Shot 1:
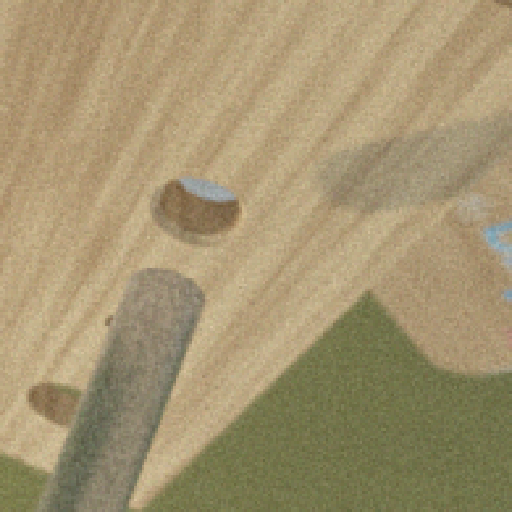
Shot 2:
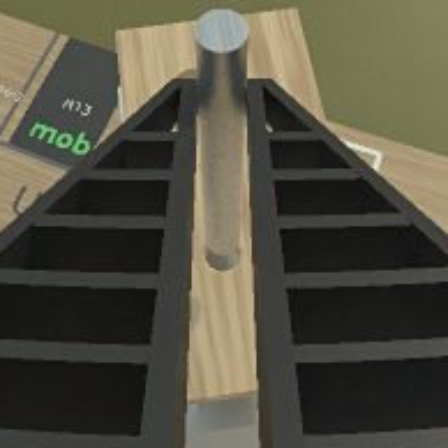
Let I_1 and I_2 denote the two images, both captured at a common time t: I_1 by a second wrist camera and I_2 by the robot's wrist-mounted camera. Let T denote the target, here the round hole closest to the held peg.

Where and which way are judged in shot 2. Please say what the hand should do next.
It's lined up and straight, so push it straight in.
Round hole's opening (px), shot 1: (197, 213)
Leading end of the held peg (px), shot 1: (165, 295)
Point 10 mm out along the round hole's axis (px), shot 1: (161, 305)
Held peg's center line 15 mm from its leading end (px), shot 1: (110, 436)
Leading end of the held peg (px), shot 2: (222, 238)
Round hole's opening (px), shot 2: (222, 253)
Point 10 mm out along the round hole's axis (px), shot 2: (222, 236)
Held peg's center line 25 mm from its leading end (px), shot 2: (222, 187)
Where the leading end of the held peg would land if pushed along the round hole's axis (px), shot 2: (222, 253)
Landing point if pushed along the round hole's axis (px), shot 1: (197, 213)
